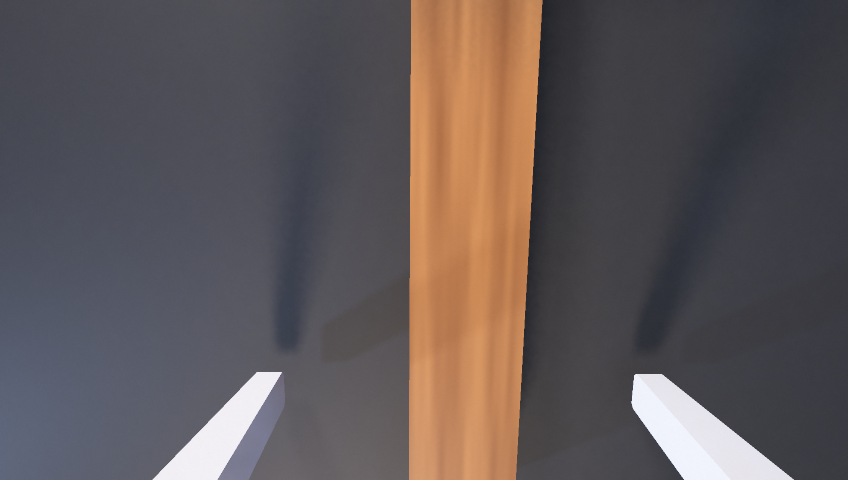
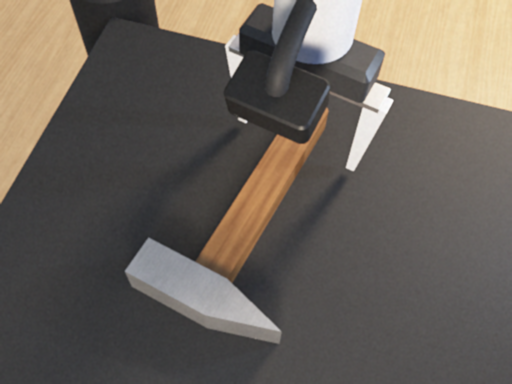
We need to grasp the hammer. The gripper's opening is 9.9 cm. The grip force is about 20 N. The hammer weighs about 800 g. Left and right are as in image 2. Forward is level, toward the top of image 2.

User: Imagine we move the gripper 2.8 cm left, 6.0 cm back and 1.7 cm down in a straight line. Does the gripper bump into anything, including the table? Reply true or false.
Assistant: true
